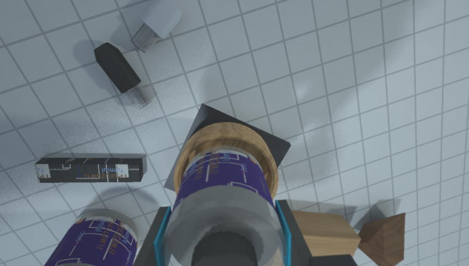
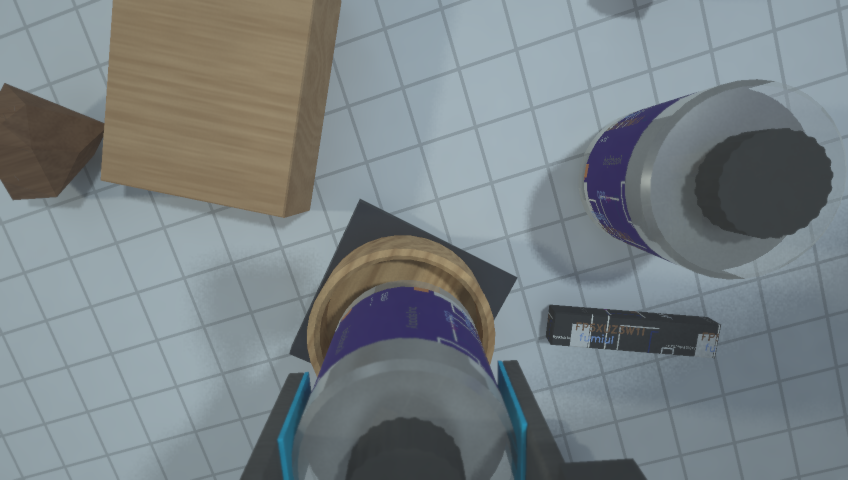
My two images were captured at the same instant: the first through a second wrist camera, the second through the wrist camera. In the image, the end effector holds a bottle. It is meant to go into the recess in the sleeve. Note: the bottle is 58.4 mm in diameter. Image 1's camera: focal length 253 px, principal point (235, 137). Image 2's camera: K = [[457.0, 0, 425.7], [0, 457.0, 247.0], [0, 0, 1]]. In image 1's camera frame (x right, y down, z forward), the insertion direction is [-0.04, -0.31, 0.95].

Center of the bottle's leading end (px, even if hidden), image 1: (224, 182)
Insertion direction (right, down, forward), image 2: [-0.04, -0.21, 0.98]
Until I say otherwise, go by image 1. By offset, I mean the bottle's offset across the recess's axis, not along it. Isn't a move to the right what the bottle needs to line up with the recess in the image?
Yes
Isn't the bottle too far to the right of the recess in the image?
No
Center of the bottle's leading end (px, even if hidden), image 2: (406, 347)
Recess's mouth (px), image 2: (401, 340)
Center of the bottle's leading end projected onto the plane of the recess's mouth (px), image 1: (224, 180)
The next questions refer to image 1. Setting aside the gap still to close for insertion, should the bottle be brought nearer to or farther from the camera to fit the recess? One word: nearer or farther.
farther
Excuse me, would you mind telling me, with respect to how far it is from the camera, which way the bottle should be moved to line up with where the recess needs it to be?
Farther from the camera
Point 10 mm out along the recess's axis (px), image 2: (401, 350)
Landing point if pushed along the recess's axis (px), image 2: (406, 344)
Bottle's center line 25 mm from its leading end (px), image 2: (406, 377)
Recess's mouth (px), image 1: (226, 182)
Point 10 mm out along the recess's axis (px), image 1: (226, 189)
